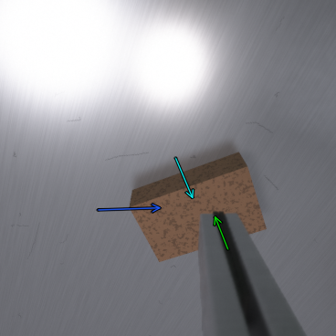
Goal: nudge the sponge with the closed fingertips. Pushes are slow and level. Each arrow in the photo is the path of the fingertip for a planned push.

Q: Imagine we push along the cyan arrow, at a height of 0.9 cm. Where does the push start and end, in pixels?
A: From [175, 157] to [192, 197]

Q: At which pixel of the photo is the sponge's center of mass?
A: [197, 209]

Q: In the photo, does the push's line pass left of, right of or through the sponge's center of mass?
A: Through it

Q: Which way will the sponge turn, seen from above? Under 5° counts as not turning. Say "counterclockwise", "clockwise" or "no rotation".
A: no rotation
